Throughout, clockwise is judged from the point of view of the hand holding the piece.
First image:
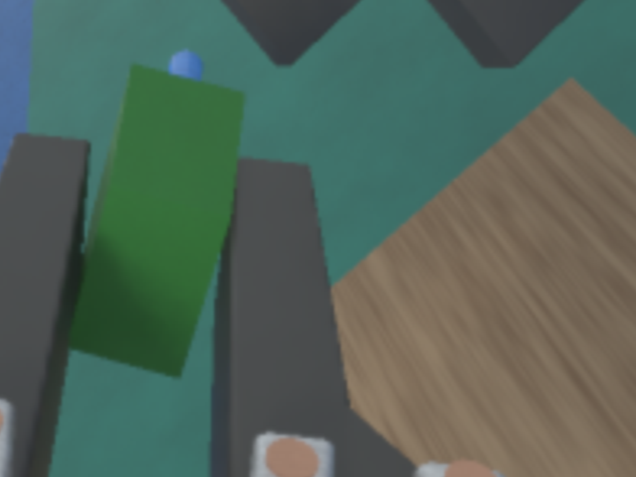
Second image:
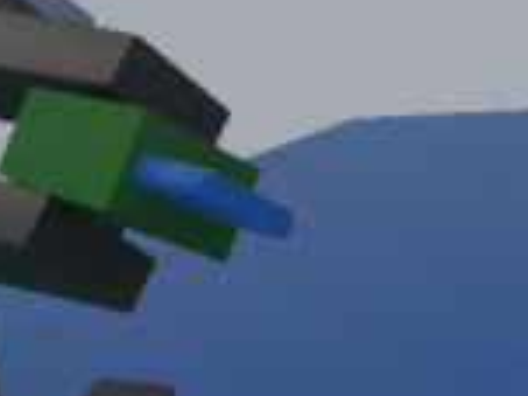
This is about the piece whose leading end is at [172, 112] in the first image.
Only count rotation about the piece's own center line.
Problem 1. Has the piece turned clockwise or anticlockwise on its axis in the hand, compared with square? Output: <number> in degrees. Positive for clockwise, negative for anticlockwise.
+9
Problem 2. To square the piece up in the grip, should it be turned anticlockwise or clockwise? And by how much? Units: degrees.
9° anticlockwise
